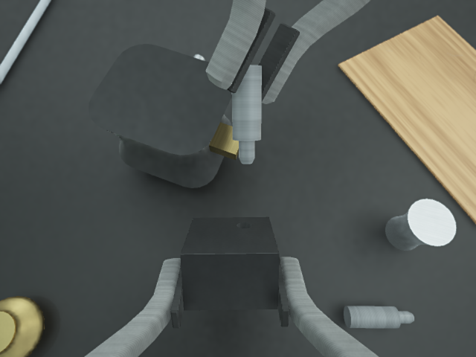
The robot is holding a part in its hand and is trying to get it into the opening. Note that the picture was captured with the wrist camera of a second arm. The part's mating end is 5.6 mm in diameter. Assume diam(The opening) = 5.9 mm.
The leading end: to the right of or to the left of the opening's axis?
Right
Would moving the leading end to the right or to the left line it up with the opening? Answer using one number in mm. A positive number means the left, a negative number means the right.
1
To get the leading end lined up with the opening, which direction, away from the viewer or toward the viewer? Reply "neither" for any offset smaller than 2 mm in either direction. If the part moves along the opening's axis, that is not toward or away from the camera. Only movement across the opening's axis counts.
Away
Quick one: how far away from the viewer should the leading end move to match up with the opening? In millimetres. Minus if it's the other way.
5
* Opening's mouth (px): (244, 225)
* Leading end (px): (246, 163)
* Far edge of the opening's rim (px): (244, 222)
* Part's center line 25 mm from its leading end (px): (246, 90)
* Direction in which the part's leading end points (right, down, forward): [0.01, 0.97, 0.25]
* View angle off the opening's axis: 67 deg
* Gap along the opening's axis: 26 mm
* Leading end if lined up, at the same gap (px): (244, 160)
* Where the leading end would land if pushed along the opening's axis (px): (246, 230)
